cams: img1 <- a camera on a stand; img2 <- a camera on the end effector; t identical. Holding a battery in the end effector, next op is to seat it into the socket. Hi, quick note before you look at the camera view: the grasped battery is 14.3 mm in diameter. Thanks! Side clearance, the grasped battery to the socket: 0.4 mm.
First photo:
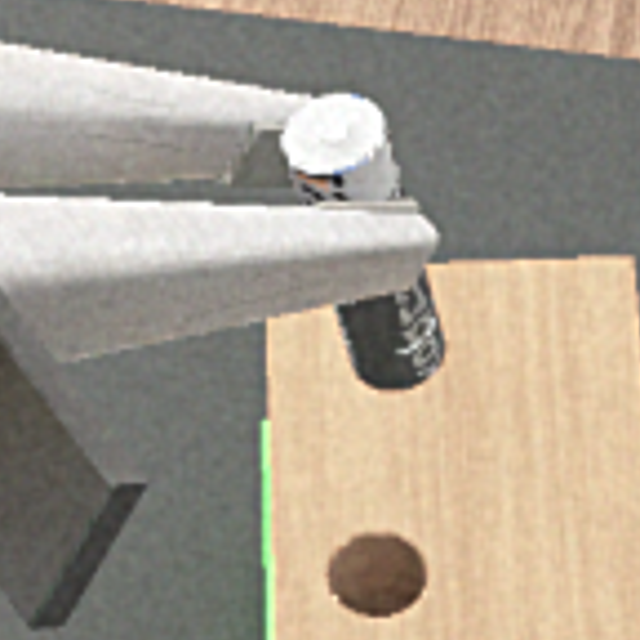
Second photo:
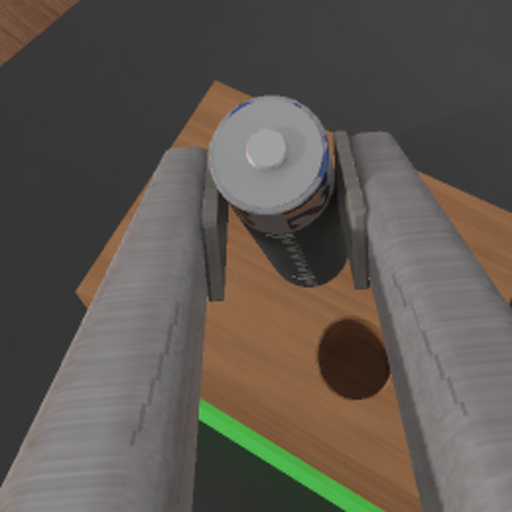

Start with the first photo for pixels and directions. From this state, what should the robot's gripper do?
Swing the battery's top 10° right, pivoting on its tip. Move the battery 3.2 mm left and 12.1 mm to the near side. Then push it straight in.
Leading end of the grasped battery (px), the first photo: (398, 354)
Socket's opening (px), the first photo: (378, 573)
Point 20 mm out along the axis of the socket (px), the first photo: (377, 496)
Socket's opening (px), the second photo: (355, 356)
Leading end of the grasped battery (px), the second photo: (308, 243)
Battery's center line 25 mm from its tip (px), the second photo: (292, 205)
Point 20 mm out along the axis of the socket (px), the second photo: (359, 328)
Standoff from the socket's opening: 38.6 mm
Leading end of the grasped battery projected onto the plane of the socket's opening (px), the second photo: (309, 311)
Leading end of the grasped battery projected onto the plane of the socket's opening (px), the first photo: (399, 507)

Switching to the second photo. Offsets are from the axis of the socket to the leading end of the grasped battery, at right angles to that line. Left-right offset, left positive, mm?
9.0 mm

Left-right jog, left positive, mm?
-9.0 mm

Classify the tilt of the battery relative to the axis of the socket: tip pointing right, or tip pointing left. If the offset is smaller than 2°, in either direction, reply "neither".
Right

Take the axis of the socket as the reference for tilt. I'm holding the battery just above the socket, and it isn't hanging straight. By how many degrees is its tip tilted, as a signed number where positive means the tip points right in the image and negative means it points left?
5°

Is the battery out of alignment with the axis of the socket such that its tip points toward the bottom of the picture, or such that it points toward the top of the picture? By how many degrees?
9° up

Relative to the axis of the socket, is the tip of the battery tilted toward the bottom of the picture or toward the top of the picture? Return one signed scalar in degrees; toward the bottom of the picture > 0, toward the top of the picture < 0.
-9
